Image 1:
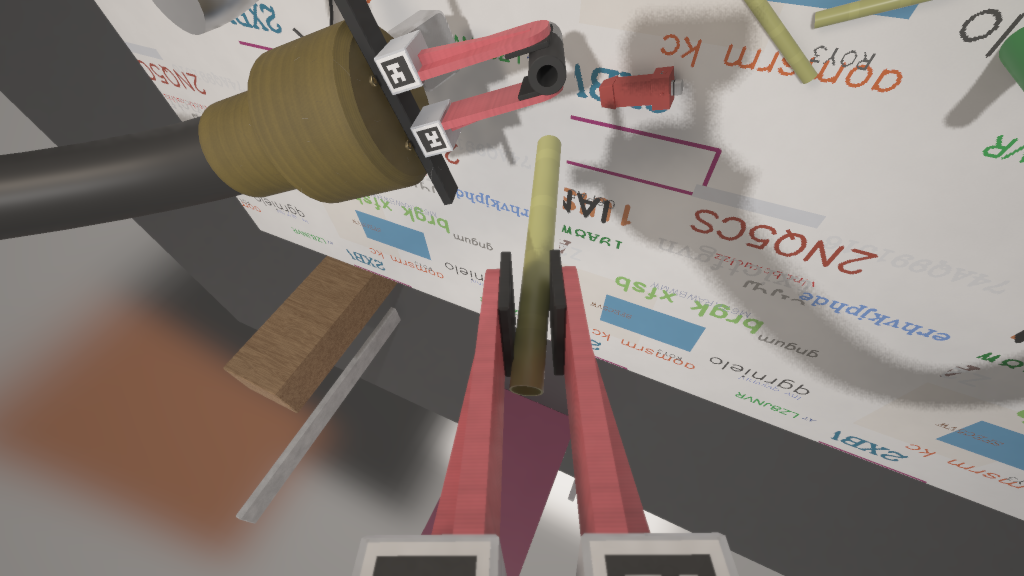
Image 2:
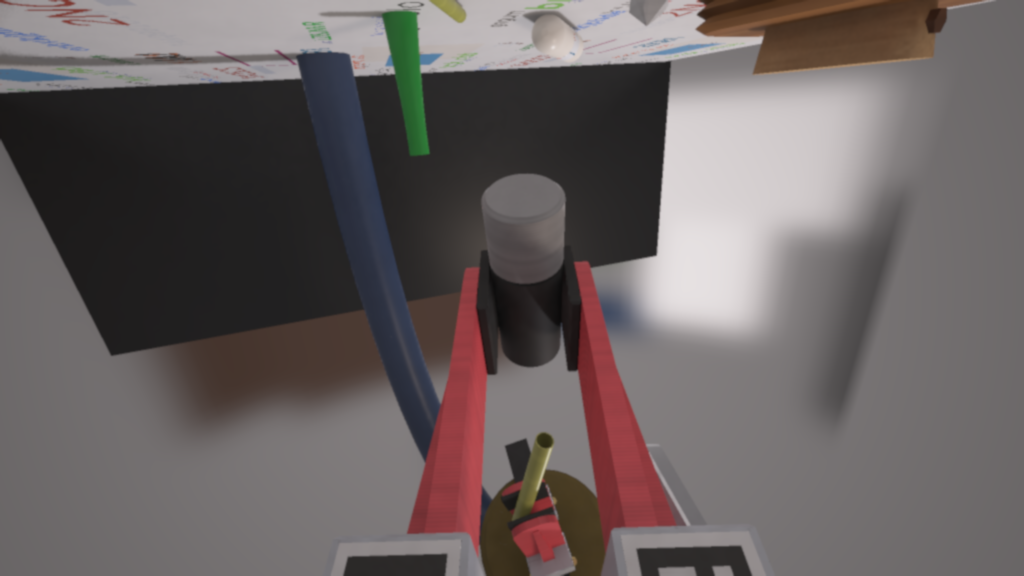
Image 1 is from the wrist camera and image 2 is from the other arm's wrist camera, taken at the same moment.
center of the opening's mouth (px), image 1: (547, 76)
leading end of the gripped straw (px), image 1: (549, 144)
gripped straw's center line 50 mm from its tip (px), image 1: (536, 281)
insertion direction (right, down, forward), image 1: [0.05, -0.73, 0.69]
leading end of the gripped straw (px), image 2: (544, 440)
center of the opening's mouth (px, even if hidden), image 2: (530, 342)
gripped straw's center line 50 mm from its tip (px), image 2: (526, 500)
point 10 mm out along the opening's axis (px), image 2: (531, 363)
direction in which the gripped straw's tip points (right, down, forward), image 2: [0.12, -0.77, -0.62]
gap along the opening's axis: 65 mm
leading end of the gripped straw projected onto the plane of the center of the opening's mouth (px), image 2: (543, 340)
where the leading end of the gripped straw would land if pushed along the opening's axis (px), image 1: (546, 67)
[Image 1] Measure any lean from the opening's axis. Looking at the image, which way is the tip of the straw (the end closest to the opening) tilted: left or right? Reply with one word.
right
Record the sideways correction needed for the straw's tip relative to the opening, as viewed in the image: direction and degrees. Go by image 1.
Left, 5°
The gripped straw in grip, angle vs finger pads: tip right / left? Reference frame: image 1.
right
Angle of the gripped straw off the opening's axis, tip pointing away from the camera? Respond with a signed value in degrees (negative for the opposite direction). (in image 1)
-12
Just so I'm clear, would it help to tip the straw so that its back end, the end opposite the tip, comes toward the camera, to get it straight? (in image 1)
Yes
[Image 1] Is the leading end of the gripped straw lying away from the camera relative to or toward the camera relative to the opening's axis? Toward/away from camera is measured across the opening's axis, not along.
toward
